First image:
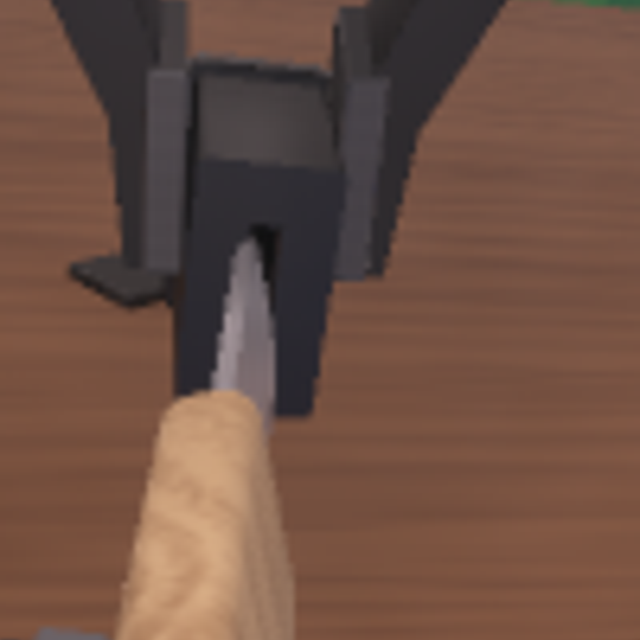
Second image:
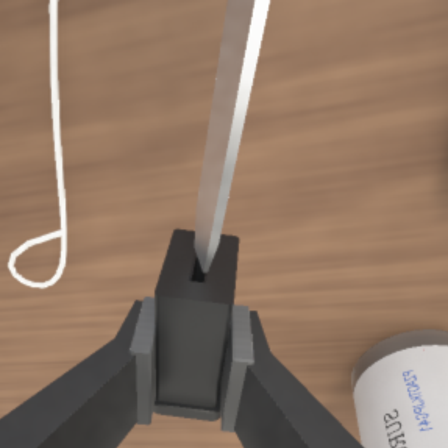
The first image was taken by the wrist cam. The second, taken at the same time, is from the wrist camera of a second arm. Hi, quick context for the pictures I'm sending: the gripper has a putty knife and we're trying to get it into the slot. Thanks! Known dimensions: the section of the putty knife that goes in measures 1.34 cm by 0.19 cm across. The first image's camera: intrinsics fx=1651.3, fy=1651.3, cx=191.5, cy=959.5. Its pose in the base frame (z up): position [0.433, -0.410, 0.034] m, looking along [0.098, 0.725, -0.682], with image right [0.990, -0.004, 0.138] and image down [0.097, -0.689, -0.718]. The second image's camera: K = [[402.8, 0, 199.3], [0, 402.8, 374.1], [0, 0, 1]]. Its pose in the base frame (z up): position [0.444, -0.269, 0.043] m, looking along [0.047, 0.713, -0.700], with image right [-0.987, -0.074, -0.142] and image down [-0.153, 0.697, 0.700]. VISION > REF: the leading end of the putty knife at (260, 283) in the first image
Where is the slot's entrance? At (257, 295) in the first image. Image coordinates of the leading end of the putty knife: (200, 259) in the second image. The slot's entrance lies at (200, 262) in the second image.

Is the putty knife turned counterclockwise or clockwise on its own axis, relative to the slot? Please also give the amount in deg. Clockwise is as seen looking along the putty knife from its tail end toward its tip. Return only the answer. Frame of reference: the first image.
counterclockwise, 18°
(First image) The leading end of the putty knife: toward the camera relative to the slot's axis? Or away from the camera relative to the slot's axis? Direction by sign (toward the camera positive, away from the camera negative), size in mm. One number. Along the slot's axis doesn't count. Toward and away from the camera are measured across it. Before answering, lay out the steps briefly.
The first image: tip at (260, 283), slot at (257, 295)
The second image: tip at (200, 259), slot at (200, 262)
Let g be the gap along the axis, d the offset away from the first image's camera, and s the offset to the right in the first image
s ≈ 0.5 mm
In the first image it looks -1.2 mm out along the axis: 0.34 g + 0.94 d = -1.2
In the second image it looks 0.6 mm out along the axis: 0.85 g + 0.52 d - 0.09 s = 0.6
Solving: g = 2.0 mm, d = -2.0 mm
Final answer: 2.0
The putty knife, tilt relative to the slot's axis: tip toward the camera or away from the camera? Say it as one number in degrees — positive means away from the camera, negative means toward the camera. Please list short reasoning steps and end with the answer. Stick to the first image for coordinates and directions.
Tip at (260, 283)
50 mm back along its center line: (235, 477)
If it were straight, that would be at (282, 482)
The difference has a component of 10.7 px toward the camera
At about 10.51 px/mm, that's 10.7 / 10.51 = 1.0 mm
Its tail end leans asin(1.0 / 50) = 1° that way, so its tip points away from the camera
Final answer: 1
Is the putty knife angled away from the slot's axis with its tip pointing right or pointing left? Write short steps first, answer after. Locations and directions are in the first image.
Tip at (260, 283)
50 mm back along its center line: (235, 477)
If it were straight, that would be at (282, 482)
The difference has a component of 46.3 px left
At about 11.23 px/mm, that's 46.3 / 11.23 = 4.1 mm
Its tail end leans asin(4.1 / 50) = 5° that way, so its tip points right
Final answer: right
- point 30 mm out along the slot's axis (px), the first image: (269, 403)
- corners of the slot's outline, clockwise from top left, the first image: (253, 229), (278, 231), (261, 358), (237, 356)
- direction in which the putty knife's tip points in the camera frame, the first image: [0.08, -0.65, 0.75]
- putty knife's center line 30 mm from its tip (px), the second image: (228, 102)
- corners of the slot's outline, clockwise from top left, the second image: (198, 245), (209, 247), (203, 281), (190, 279)
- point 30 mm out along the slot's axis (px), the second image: (213, 110)
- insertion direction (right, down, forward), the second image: [-0.07, 0.67, 0.74]
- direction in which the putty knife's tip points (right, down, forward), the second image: [-0.15, 0.66, 0.74]
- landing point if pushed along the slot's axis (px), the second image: (200, 267)
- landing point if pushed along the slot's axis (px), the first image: (259, 277)
